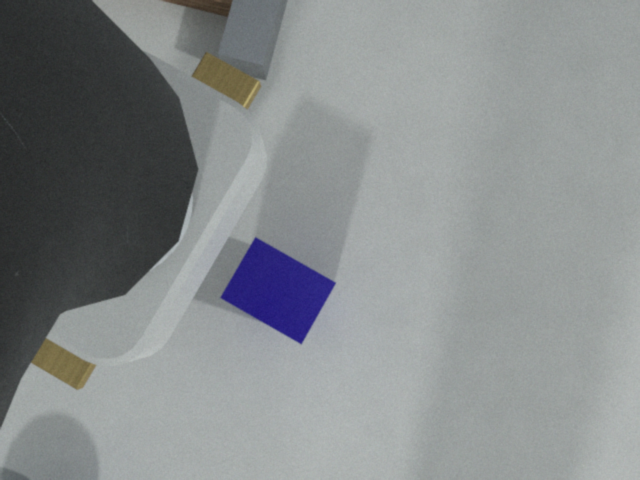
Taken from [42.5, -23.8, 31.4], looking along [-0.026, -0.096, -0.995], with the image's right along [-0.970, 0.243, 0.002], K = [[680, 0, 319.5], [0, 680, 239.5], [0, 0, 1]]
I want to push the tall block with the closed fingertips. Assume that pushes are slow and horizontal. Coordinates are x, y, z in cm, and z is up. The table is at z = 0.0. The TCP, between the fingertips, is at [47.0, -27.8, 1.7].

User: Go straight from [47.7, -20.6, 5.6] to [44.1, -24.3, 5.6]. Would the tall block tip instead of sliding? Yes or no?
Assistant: Yes
